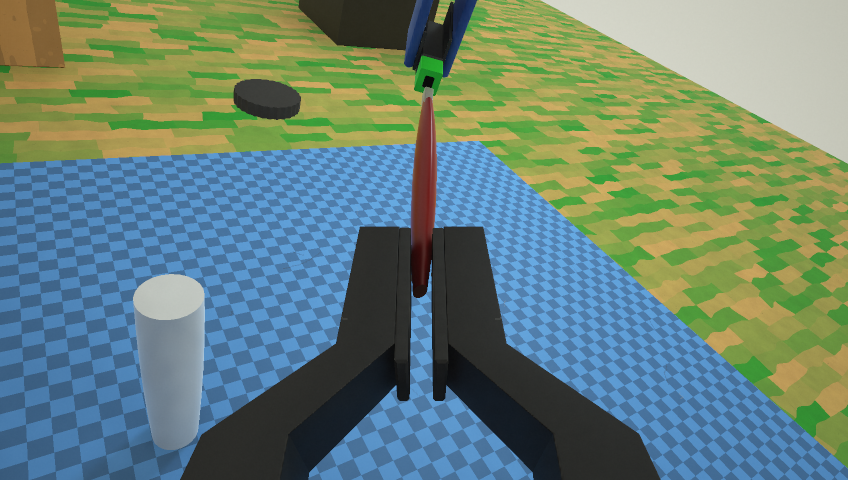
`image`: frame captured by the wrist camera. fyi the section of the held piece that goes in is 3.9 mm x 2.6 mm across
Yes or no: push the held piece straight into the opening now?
Yes. It's lined up and straight, so guide it straight in.
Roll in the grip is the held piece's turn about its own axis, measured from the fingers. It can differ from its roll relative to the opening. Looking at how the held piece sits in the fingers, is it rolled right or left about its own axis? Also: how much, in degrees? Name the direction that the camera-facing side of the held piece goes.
right, 16 degrees
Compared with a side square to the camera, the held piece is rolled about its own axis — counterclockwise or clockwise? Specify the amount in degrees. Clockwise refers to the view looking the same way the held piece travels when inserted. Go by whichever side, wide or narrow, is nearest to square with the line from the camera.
clockwise, 15 degrees
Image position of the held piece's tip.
[427, 92]
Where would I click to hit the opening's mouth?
[428, 82]
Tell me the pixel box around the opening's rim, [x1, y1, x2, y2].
[421, 75, 434, 89]
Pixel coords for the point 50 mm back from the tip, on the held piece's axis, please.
[422, 216]
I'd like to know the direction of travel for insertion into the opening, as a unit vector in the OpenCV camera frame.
[0.03, -0.77, 0.64]
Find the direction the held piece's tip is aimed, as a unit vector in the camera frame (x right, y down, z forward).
[0.02, -0.77, 0.64]
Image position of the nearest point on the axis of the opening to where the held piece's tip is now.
[427, 92]
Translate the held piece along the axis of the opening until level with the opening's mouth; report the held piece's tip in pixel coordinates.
[428, 82]
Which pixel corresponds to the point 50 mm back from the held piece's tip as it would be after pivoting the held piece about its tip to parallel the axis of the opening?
[421, 215]
